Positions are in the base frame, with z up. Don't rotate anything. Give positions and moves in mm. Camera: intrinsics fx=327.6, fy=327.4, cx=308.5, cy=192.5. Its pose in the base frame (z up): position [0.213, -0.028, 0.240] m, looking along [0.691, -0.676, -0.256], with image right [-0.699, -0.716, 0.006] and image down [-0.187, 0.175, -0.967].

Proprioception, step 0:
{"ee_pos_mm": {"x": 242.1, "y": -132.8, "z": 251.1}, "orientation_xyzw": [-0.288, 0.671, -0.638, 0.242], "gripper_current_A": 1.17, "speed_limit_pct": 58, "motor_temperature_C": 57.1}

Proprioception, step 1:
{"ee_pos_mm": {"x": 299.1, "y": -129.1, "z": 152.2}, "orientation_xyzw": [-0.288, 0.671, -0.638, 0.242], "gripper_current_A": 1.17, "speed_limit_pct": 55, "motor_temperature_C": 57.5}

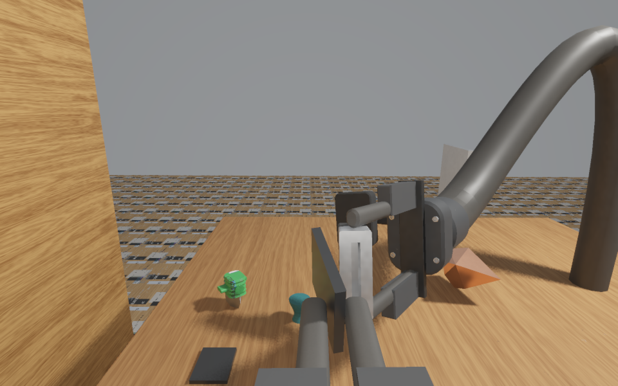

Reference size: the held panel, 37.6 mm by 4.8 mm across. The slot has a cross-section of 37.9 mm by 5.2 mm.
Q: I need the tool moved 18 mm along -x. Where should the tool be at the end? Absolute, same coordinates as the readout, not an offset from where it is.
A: {"x": 281.1, "y": -129.1, "z": 152.2}
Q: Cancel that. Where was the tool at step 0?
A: {"x": 242.1, "y": -132.8, "z": 251.1}
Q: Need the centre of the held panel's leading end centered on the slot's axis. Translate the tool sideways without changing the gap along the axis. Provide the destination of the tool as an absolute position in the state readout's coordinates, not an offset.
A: {"x": 280.3, "y": -142.1, "z": 140.0}
